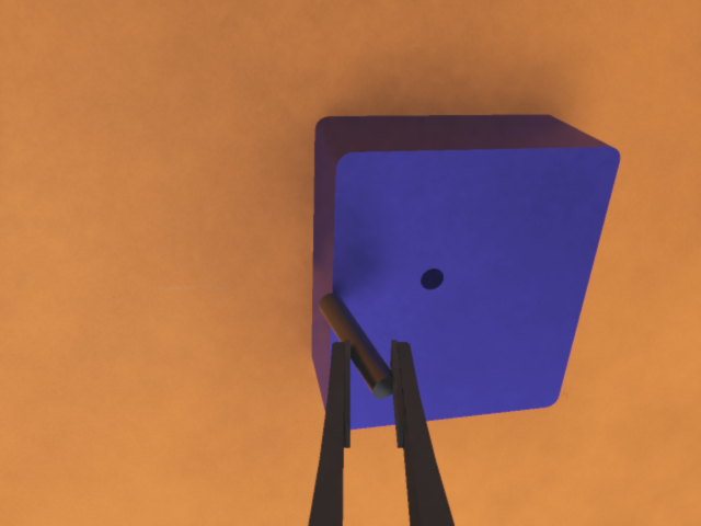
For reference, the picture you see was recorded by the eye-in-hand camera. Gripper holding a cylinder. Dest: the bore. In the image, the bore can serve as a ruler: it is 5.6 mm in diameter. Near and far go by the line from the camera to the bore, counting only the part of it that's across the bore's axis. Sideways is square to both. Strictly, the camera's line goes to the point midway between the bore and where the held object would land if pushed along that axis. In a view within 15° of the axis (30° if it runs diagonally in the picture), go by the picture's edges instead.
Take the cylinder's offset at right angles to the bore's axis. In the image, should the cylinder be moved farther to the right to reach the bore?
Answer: Yes

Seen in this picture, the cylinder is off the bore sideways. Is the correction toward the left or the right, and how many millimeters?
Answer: Toward the right, 23.2 mm

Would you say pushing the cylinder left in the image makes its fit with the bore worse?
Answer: Yes

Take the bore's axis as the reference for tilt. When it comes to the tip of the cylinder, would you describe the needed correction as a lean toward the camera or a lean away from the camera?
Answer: Away

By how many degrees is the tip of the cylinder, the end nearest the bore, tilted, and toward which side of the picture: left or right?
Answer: 9° to the left

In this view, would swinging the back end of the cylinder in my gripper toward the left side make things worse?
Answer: No

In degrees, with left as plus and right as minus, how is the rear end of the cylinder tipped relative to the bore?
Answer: -9°
